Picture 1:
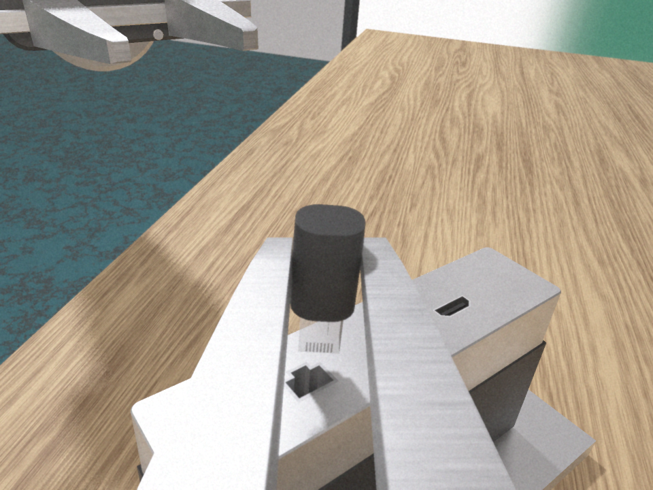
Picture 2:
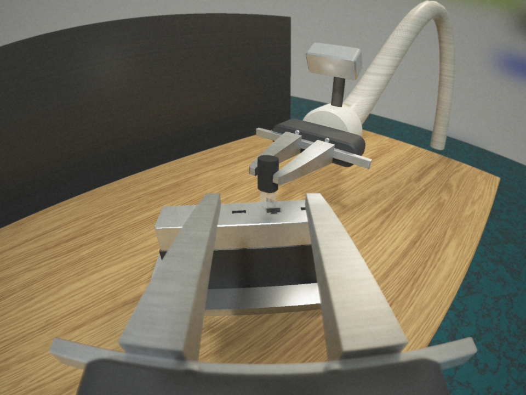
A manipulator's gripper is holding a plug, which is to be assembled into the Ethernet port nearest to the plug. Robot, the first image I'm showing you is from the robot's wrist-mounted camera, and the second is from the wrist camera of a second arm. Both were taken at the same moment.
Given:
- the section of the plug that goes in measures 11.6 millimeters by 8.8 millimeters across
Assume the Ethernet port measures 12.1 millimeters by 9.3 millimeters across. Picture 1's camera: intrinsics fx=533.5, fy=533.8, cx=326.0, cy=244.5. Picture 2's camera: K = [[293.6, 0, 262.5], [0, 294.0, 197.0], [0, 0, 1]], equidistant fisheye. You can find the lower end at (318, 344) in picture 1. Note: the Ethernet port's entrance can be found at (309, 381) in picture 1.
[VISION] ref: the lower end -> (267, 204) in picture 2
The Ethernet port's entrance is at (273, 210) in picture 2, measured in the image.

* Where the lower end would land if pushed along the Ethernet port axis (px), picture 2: (267, 212)
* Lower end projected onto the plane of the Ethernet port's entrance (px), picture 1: (317, 366)
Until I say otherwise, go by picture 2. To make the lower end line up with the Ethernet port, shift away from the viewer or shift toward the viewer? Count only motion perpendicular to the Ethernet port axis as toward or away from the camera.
Away
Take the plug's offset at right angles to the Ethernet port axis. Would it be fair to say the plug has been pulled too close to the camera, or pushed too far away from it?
pulled
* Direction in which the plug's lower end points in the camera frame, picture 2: [0.00, 0.88, 0.47]
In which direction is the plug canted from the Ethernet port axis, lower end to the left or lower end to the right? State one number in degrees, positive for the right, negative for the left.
-1
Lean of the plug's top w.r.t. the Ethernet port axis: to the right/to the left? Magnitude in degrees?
Right, 1°
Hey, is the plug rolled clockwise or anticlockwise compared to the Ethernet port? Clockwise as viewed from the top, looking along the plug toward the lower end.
Clockwise
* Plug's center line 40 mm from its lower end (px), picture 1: (329, 227)
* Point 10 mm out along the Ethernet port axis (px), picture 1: (311, 355)
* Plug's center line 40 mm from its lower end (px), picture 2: (268, 161)
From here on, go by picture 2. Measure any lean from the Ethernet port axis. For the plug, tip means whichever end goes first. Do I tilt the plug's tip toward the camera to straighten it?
No.
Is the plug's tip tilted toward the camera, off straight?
Yes.
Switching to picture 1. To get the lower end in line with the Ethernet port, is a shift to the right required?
No
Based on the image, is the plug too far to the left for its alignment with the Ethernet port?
No
